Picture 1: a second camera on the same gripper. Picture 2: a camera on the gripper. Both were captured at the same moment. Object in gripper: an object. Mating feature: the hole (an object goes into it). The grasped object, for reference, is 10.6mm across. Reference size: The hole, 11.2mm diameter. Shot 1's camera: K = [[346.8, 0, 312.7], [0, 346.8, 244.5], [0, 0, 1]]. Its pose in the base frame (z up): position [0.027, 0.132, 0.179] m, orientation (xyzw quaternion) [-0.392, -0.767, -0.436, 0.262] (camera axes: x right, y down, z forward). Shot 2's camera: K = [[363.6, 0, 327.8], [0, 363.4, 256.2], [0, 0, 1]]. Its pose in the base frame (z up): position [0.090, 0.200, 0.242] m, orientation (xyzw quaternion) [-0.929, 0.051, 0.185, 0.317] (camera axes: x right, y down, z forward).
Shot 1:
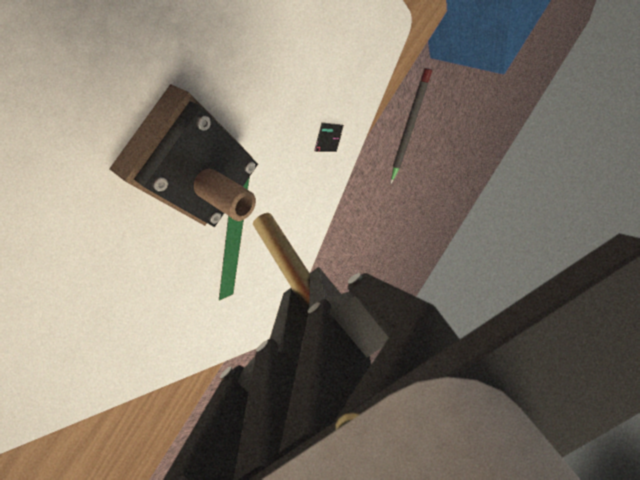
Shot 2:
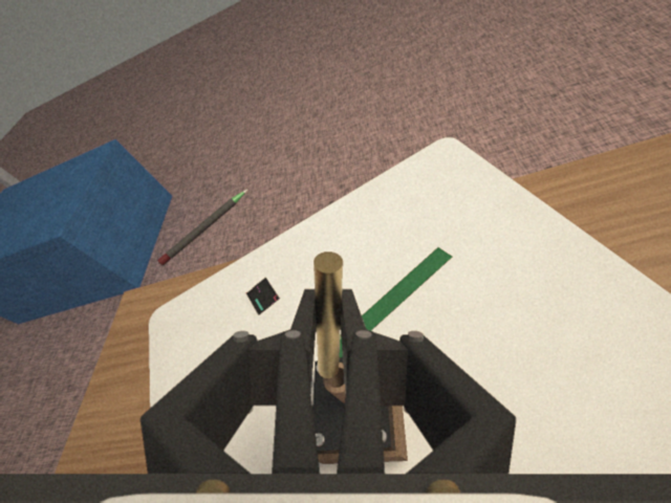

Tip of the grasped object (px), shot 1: (262, 220)
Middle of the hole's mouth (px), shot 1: (243, 206)
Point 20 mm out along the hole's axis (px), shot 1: (270, 223)
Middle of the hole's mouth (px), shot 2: (337, 377)
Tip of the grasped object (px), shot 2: (328, 368)
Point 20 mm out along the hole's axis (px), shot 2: (323, 364)
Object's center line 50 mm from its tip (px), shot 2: (328, 310)
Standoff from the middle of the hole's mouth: 15.0 mm
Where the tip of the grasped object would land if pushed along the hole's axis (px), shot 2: (338, 378)
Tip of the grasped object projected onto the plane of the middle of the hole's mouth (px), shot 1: (242, 207)
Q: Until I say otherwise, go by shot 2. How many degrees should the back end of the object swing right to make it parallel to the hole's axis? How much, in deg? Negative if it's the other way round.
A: -22
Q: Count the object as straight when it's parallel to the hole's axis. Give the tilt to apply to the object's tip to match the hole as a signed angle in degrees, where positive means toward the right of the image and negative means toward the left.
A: +22°
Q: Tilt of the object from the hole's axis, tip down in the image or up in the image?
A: Down
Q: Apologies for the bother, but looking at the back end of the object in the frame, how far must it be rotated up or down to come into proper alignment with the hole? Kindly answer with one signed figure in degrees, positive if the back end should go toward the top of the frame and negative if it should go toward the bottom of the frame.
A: -6°
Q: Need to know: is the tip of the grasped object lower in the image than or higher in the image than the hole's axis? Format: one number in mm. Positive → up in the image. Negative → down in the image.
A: -0.4
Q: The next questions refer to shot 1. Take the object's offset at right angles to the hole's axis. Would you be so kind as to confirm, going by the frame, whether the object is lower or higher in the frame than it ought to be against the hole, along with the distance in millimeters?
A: Lower, 0.8 mm
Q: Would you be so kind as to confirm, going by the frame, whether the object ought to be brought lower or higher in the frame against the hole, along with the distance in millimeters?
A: Higher, 0.8 mm
